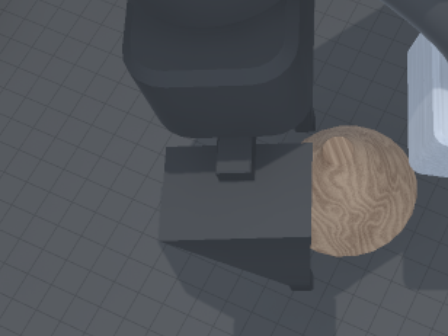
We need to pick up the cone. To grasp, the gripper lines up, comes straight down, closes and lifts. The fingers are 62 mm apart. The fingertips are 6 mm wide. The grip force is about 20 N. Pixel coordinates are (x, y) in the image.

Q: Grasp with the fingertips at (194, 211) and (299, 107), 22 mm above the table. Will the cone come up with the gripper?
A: No
